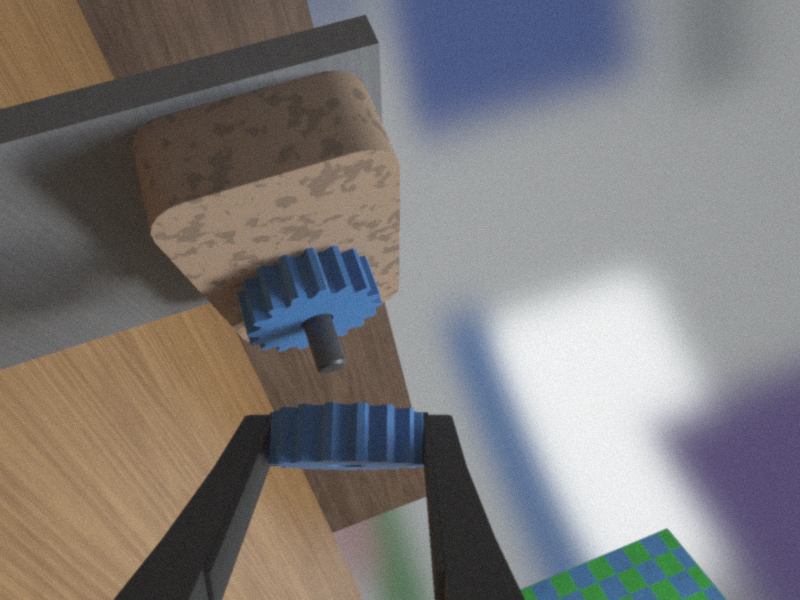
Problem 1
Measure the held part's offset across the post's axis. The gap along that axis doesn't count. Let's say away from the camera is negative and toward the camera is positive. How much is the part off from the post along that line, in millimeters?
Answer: +1 mm
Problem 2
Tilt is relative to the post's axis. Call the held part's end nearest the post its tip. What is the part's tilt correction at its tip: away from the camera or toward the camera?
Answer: The tip needs 2° away from the camera.
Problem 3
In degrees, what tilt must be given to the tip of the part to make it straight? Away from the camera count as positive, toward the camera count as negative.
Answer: +2°
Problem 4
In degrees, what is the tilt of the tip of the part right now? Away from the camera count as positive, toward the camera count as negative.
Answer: -2°
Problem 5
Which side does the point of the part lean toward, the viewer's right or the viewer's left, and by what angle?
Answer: The viewer's right, 20°
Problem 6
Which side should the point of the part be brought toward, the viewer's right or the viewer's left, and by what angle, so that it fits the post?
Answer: The viewer's left, 20°
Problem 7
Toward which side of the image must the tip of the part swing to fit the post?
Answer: Left
